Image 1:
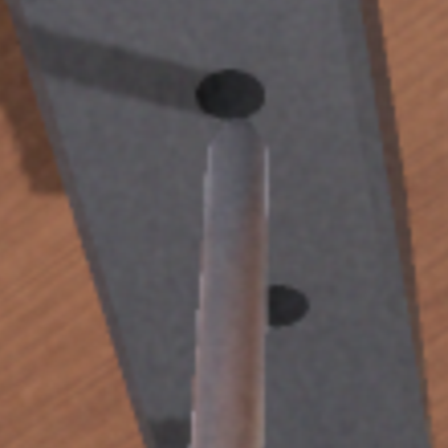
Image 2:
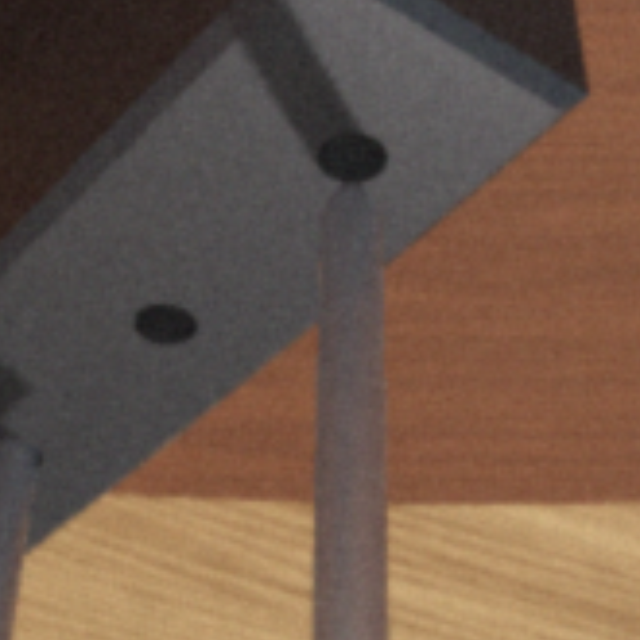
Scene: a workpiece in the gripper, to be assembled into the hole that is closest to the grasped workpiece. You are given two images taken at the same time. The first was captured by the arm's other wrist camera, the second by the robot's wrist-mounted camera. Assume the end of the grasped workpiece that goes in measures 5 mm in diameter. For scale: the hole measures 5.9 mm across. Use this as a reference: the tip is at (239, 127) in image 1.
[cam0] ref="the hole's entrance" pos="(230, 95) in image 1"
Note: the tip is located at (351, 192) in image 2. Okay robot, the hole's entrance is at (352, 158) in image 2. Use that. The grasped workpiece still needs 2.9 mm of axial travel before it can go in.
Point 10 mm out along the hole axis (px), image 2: (352, 246)
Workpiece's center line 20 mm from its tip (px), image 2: (350, 376)

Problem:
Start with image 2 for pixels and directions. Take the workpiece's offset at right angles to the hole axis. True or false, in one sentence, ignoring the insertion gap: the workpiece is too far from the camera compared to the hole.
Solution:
True, it is too far from the camera.

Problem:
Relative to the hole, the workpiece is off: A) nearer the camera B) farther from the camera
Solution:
B

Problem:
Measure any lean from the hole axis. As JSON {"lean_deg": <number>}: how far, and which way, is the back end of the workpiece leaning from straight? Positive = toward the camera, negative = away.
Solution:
{"lean_deg": 2}
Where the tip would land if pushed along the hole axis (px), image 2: (351, 167)
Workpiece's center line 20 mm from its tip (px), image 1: (231, 319)
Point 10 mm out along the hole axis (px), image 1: (230, 183)
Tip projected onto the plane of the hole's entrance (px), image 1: (239, 102)

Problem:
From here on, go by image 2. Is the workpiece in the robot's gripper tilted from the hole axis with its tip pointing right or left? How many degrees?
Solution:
0°
